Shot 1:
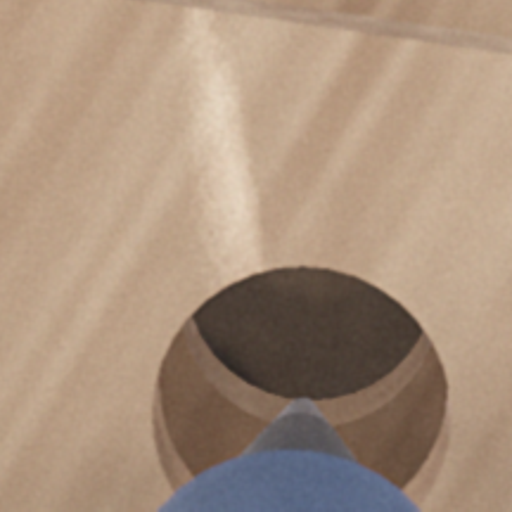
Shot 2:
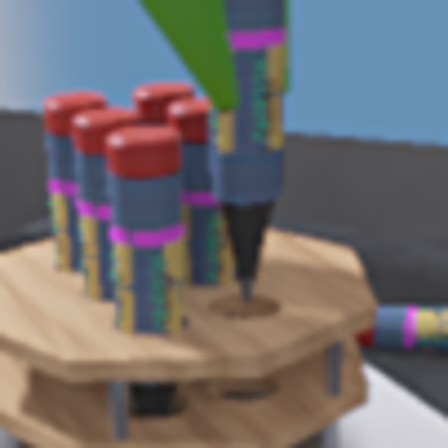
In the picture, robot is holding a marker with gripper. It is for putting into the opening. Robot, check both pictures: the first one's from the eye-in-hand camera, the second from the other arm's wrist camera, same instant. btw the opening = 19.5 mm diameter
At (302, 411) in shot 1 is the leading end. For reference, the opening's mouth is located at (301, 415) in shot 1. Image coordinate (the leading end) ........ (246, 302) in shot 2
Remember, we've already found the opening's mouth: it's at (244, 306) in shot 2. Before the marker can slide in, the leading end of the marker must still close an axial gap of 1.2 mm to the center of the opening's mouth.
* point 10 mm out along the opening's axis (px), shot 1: (297, 475)
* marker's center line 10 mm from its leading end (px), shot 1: (298, 472)
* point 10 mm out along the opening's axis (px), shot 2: (244, 271)
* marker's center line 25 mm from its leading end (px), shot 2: (247, 212)
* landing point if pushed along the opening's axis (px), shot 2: (246, 306)
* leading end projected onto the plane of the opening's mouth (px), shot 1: (302, 405)

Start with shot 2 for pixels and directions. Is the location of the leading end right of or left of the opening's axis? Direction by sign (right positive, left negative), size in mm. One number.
1

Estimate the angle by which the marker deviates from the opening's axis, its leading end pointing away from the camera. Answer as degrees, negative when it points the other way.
0
